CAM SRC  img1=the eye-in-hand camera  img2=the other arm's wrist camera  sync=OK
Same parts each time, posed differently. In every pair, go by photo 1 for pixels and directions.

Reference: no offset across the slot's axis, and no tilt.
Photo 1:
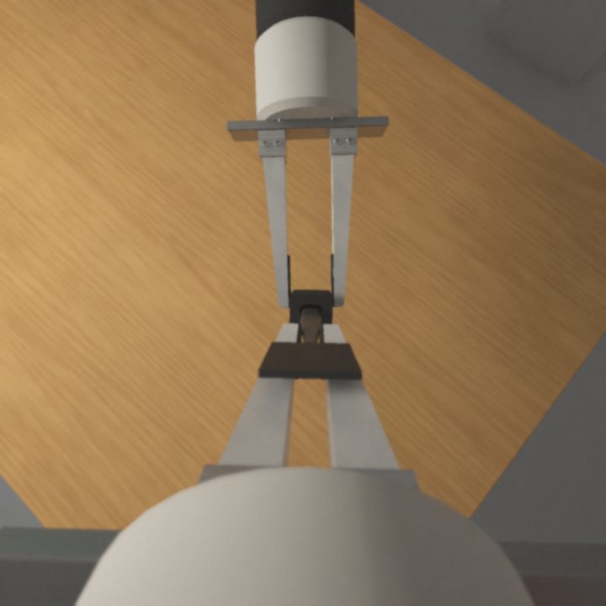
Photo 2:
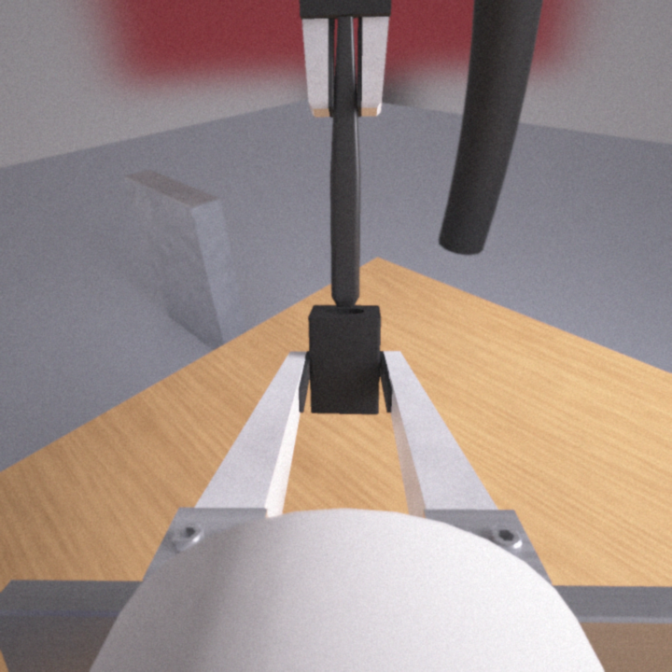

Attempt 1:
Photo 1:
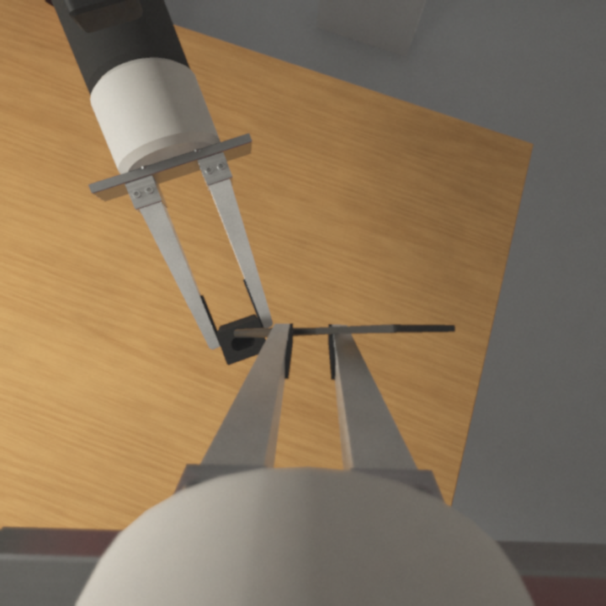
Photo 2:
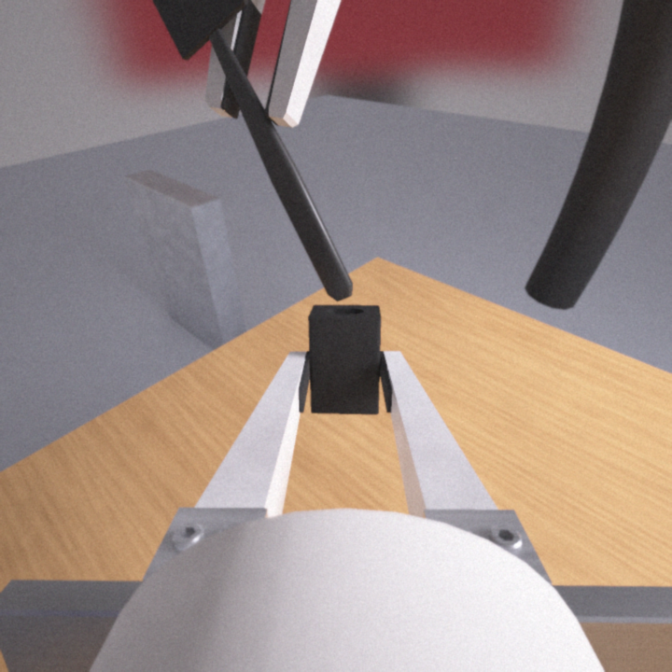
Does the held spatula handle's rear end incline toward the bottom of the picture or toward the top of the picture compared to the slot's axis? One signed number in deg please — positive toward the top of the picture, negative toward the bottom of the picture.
7

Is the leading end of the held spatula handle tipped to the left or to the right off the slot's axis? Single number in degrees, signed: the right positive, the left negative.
-25
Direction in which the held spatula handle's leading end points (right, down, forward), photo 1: [-0.56, 0.08, 0.82]
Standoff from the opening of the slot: 7 mm

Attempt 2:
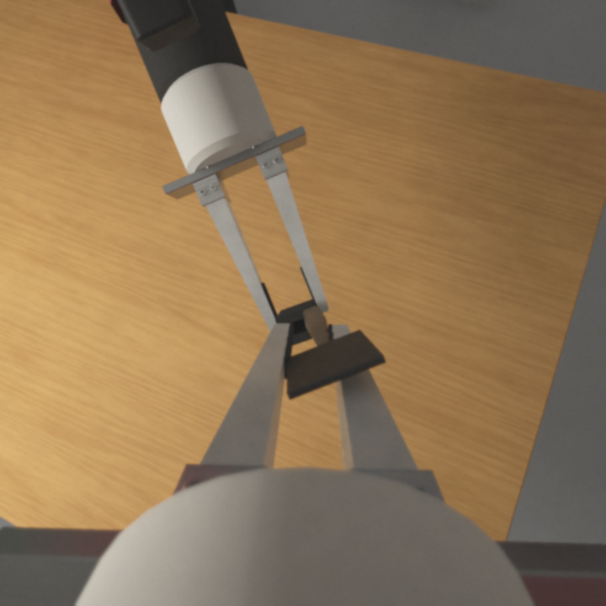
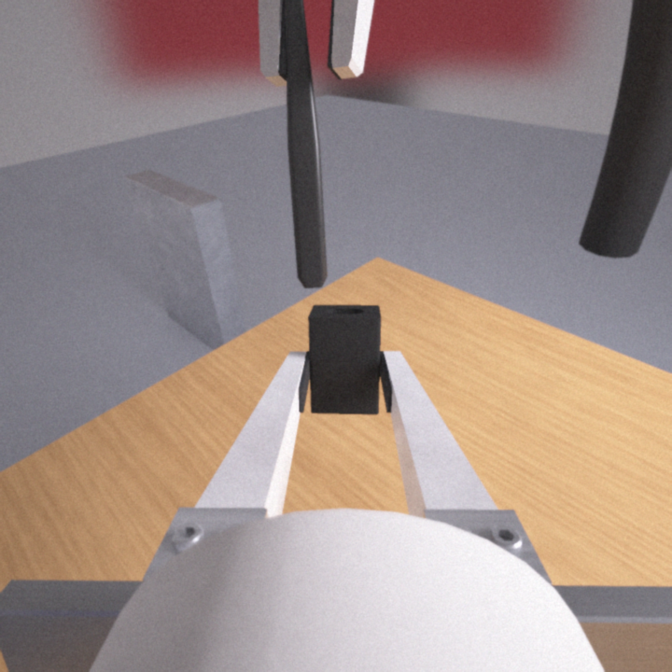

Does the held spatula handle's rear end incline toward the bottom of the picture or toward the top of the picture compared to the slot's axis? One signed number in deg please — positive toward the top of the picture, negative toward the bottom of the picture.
-1

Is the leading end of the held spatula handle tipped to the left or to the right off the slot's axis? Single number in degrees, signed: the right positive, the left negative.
-3
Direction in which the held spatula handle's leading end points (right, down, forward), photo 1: [-0.03, -0.12, 0.99]
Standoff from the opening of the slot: 11 mm
